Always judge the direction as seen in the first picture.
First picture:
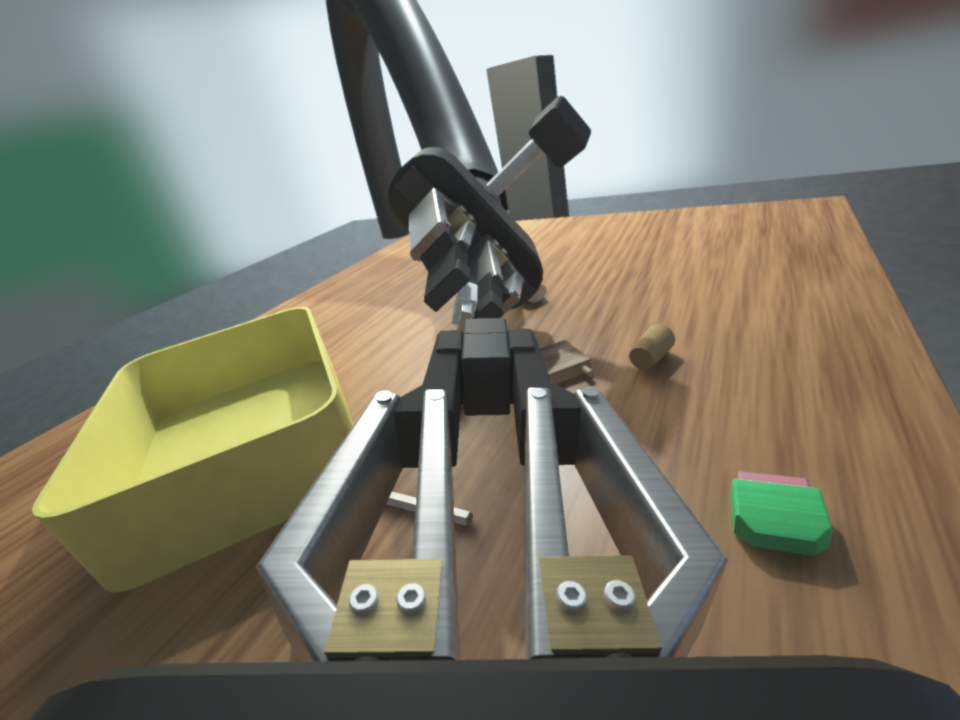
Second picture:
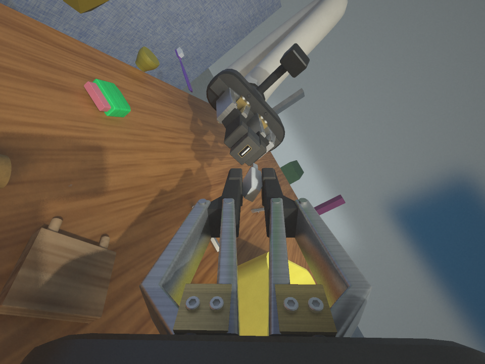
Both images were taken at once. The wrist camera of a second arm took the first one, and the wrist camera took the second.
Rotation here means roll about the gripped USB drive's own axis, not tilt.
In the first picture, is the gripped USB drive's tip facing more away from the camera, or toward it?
Toward
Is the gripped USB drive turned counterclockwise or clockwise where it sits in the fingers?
Counterclockwise
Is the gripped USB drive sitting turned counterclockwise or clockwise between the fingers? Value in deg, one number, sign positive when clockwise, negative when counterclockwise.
-30
